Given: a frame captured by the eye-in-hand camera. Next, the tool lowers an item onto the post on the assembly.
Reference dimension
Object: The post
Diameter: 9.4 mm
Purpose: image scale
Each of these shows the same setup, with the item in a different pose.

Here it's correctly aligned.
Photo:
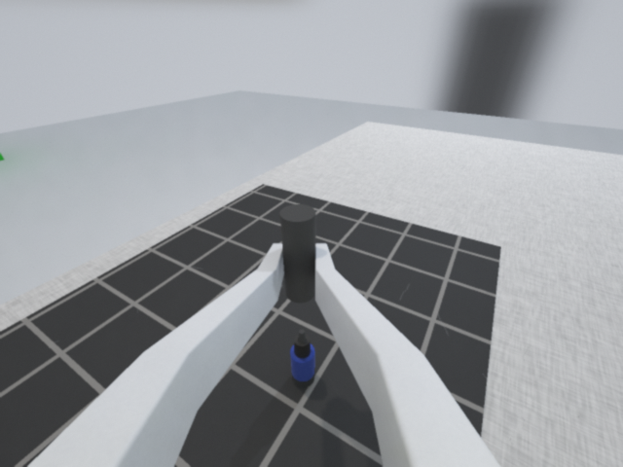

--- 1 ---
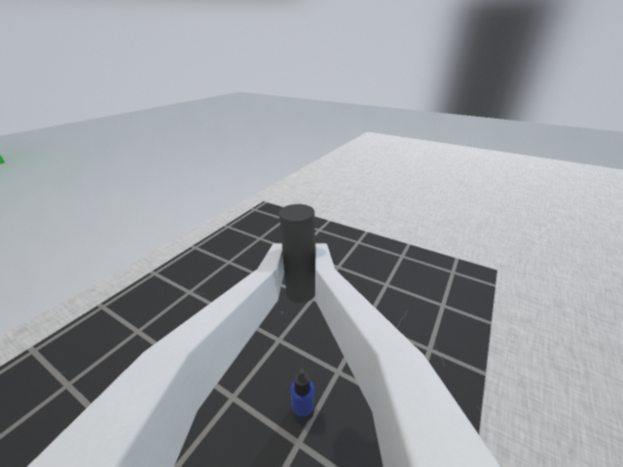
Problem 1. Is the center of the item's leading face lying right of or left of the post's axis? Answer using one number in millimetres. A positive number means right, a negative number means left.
1
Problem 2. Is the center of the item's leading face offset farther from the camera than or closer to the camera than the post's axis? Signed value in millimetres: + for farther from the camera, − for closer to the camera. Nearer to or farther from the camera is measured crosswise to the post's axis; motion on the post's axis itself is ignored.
8
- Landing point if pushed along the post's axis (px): (303, 357)

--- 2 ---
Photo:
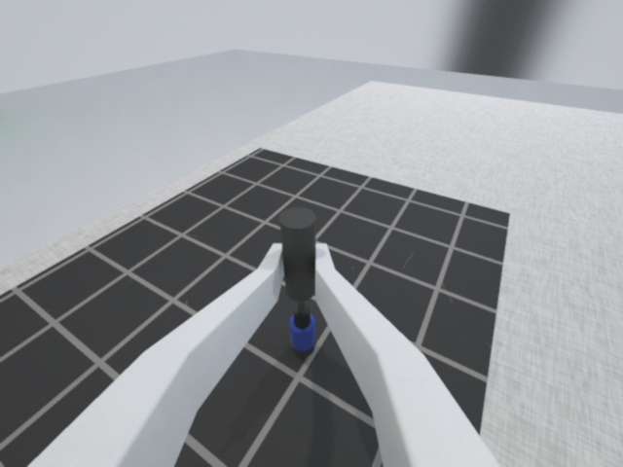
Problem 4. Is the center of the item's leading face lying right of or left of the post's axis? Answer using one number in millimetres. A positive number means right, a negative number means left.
0
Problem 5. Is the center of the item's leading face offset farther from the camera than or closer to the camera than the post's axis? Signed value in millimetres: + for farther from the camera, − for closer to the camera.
0
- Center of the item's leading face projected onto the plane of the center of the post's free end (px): (301, 301)

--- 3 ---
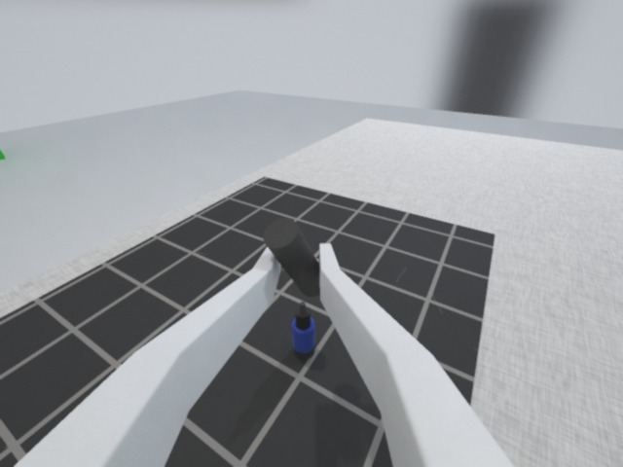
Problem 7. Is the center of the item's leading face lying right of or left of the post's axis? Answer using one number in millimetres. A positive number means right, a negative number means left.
6
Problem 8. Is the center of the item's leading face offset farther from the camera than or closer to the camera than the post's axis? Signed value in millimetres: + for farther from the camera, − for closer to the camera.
-9
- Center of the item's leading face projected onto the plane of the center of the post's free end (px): (313, 316)

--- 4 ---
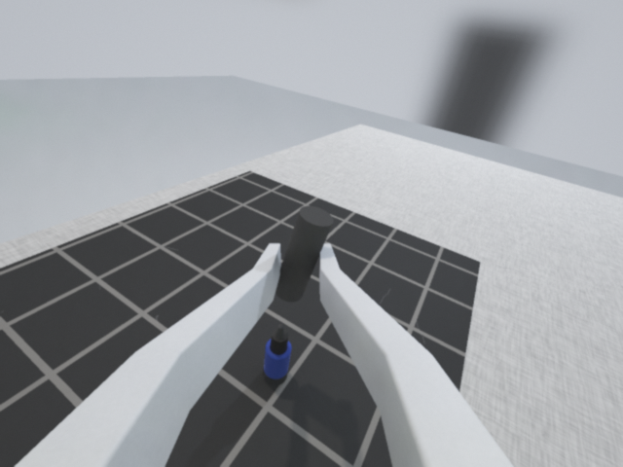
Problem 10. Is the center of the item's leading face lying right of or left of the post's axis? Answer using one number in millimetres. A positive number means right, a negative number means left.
1
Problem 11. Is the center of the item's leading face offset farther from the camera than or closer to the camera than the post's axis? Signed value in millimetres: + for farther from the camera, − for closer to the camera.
5
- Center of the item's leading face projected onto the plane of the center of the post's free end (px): (285, 318)
